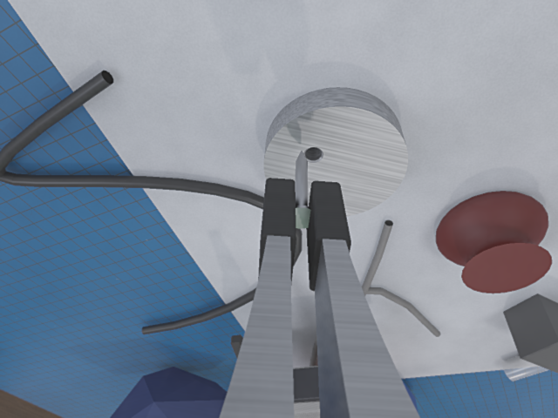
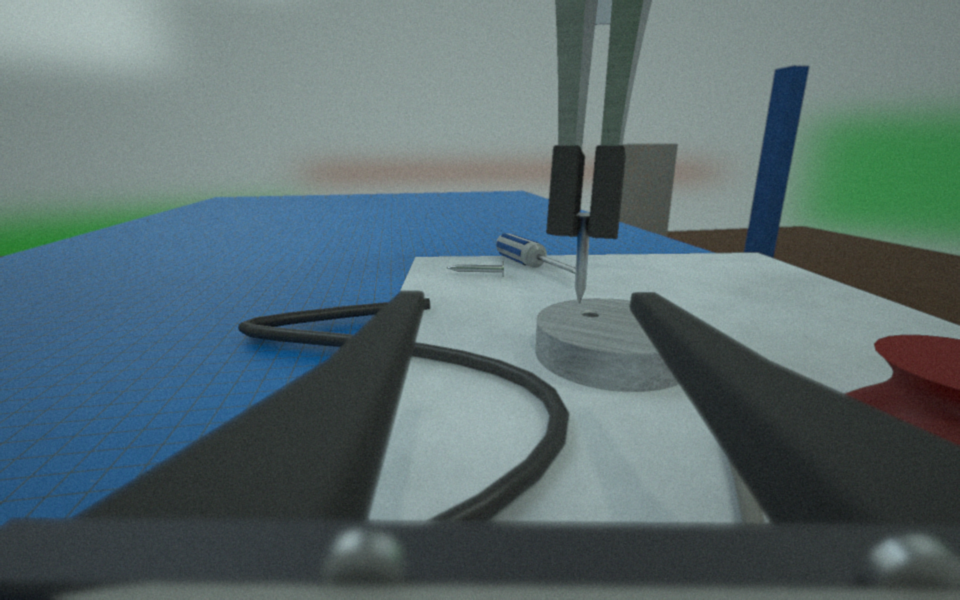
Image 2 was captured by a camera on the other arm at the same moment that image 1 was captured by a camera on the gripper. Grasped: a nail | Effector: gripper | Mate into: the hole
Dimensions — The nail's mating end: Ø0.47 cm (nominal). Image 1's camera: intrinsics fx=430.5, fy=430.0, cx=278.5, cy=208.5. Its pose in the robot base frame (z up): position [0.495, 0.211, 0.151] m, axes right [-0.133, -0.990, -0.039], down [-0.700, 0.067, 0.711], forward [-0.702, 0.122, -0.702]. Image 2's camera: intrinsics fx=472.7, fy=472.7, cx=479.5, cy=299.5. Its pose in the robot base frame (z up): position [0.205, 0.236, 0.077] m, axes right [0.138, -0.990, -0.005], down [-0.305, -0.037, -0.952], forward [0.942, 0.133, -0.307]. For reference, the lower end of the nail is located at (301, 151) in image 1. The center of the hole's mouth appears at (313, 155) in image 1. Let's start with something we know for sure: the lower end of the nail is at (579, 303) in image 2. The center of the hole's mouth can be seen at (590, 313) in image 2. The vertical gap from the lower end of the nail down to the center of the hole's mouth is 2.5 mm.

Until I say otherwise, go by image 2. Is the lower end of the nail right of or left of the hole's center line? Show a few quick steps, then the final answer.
Leading end at (579, 303), hole at (590, 313)
Gap along the axis ≈ 2.5 mm
Pushed straight in, it lands at (578, 309)
Its miss has a component of 11.8 px left
Scale that way ≈ 2.54 px/mm
Offset = 11.8 / 2.54 = 4.6 mm
Answer: Left
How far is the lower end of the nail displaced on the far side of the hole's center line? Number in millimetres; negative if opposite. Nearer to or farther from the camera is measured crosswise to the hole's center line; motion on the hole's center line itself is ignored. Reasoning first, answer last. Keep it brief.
Image 2: leading end at (579, 303), hole at (590, 313)
Image 1: leading end at (301, 151), hole at (313, 155)
Let g be the gap along the axis, d the offset away from image 2's camera, and s the offset to the right in image 2
s ≈ -4.6 mm
In image 2 it looks 3.7 mm out along the axis: 0.94 g + 0.33 d = 3.7
In image 1 it looks -1.7 mm out along the axis: 0.62 g - 0.79 d + 0.03 s = -1.7
Solving: g = 2.5 mm, d = 4.0 mm
Answer: +4.0
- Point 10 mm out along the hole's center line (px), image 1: (313, 171)
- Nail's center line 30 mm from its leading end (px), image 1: (301, 205)
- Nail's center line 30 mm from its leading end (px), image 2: (583, 230)
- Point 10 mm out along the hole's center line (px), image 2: (592, 289)
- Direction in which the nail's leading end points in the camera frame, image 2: [0.01, 0.95, 0.31]
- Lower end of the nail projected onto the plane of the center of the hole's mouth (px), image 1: (301, 147)
